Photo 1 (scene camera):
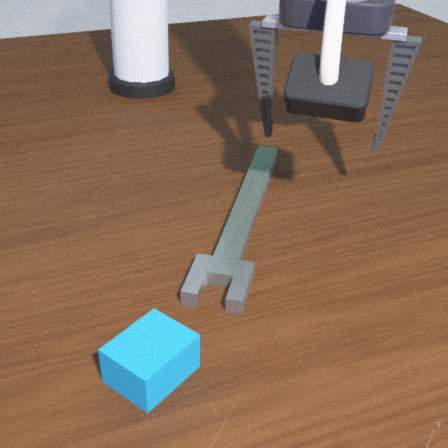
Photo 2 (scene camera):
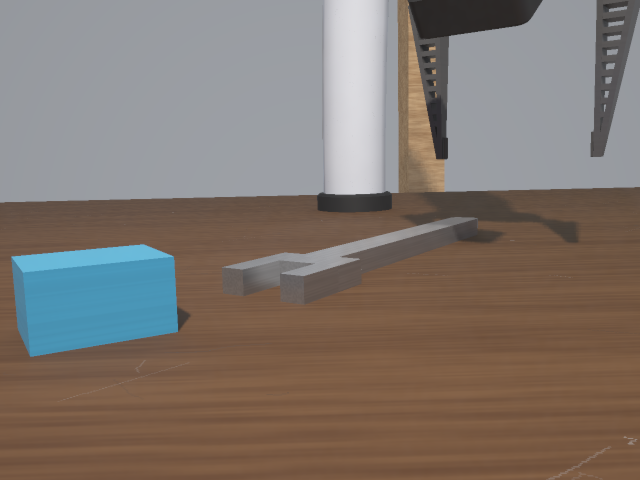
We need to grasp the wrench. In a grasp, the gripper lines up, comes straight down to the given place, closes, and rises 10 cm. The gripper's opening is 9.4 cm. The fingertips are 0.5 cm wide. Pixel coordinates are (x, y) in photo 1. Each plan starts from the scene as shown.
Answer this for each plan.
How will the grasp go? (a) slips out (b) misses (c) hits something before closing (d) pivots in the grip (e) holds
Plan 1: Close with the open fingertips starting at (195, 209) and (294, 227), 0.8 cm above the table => e
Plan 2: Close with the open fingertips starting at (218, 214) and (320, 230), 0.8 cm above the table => e
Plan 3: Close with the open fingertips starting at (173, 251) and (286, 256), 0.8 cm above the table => d
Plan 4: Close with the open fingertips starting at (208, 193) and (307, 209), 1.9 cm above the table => b
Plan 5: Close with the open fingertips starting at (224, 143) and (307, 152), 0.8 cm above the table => b
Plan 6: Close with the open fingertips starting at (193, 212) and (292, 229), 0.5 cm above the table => e
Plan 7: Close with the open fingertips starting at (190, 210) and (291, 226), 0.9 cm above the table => e
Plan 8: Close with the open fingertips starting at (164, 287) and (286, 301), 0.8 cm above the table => d
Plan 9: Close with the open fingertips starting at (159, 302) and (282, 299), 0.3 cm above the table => d
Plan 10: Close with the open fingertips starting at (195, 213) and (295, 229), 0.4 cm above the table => e
